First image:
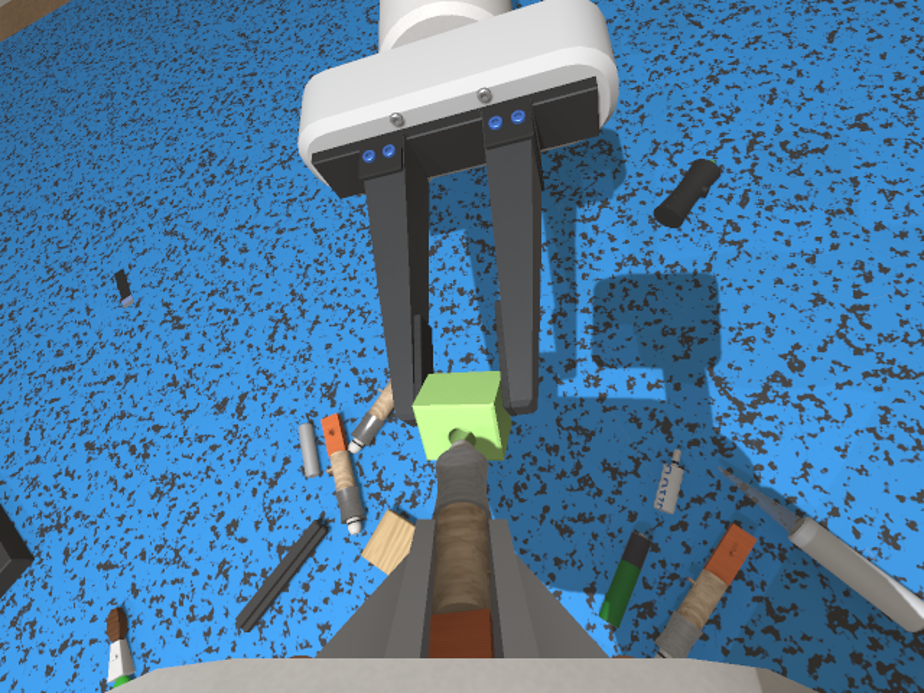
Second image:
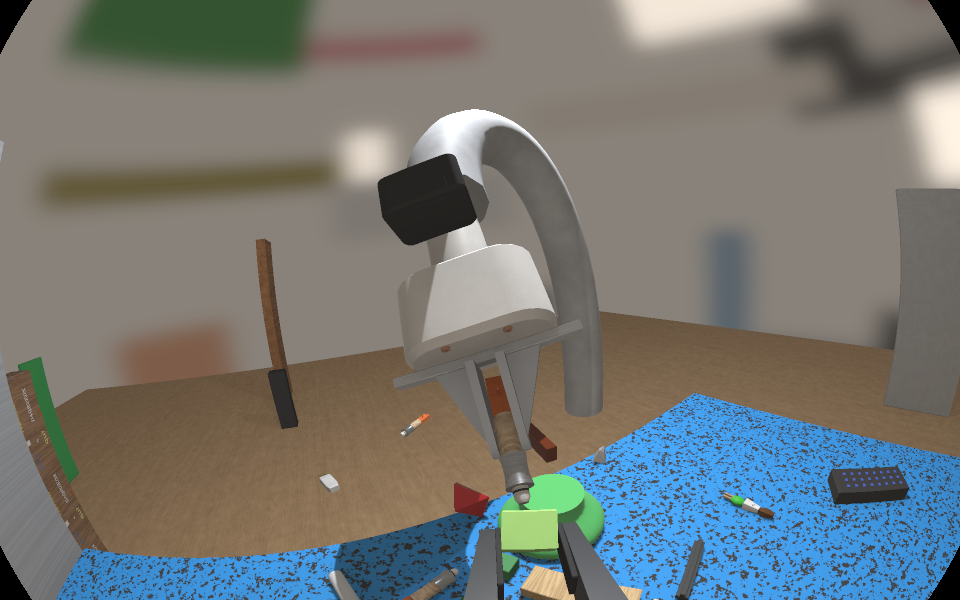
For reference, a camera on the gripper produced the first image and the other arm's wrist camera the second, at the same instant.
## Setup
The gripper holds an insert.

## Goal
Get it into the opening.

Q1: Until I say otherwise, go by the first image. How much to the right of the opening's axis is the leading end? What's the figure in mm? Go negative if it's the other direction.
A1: 0.6
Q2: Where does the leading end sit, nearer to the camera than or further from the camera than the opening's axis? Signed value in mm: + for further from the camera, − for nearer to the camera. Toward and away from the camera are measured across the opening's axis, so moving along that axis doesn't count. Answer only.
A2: -2.2
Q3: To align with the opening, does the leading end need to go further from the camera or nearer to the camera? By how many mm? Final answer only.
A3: 2.2 mm further
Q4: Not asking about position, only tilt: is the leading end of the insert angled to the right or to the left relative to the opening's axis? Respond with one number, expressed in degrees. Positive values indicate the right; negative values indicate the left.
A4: -12.2
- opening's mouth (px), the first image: (462, 439)
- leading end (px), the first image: (462, 446)
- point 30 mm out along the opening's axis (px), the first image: (435, 519)
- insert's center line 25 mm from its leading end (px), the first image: (462, 517)
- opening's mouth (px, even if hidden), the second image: (526, 514)
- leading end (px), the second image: (523, 503)
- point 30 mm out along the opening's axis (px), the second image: (526, 457)
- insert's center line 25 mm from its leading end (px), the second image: (513, 457)
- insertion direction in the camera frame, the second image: [-0.05, 0.69, -0.72]
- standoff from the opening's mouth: 5.3 mm
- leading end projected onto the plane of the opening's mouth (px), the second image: (523, 513)
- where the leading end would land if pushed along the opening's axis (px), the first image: (465, 434)
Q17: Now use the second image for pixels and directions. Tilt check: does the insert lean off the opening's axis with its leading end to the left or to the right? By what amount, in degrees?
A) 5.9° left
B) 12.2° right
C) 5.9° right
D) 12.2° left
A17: B
